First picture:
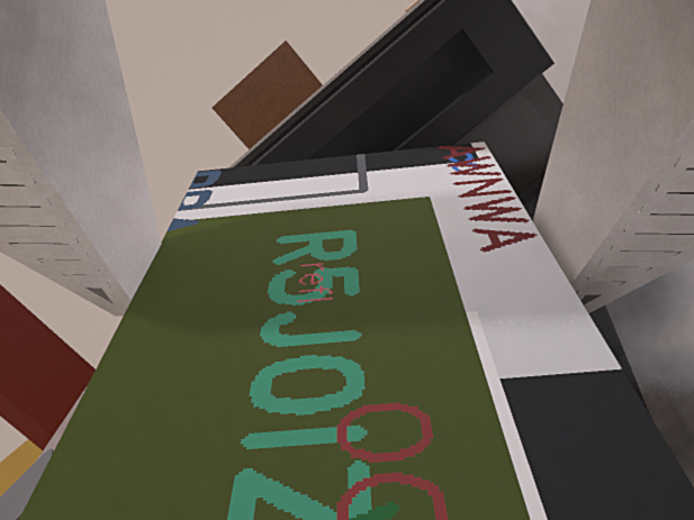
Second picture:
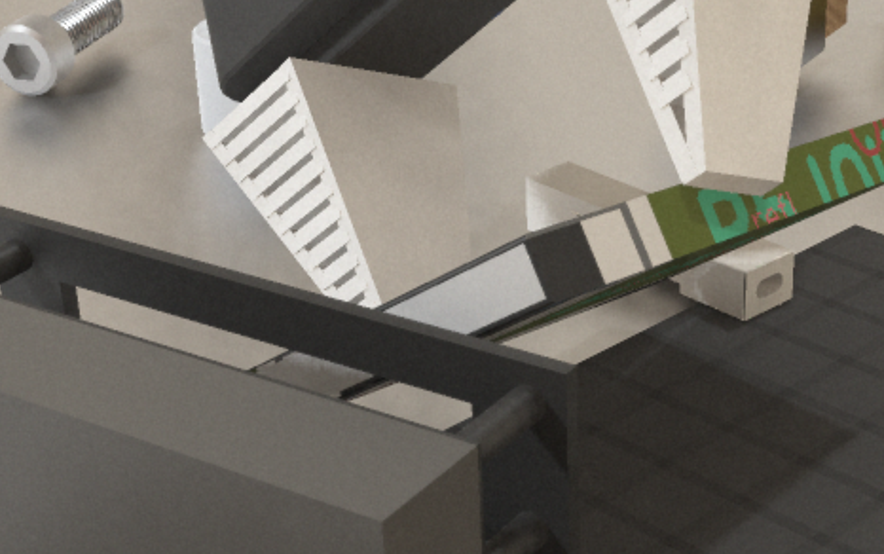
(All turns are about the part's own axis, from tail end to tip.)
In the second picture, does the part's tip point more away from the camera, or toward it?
Toward

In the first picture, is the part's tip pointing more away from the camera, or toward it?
Away

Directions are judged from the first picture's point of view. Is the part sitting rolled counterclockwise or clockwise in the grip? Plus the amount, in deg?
7 deg counterclockwise
